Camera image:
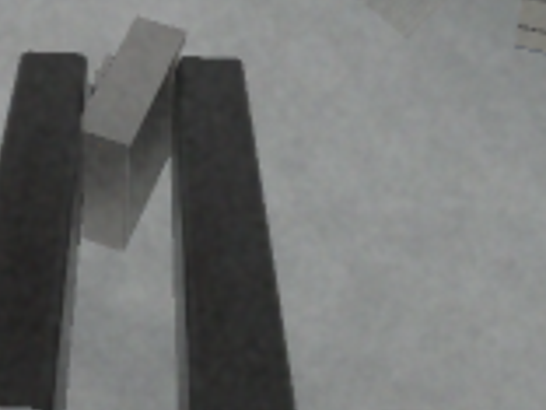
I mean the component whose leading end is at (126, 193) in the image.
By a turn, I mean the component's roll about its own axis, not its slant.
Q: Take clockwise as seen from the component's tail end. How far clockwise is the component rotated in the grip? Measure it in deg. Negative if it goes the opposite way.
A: 20
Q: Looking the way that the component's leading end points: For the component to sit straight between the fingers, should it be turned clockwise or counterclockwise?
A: counterclockwise
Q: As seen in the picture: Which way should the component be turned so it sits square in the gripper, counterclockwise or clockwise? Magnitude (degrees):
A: 20° counterclockwise
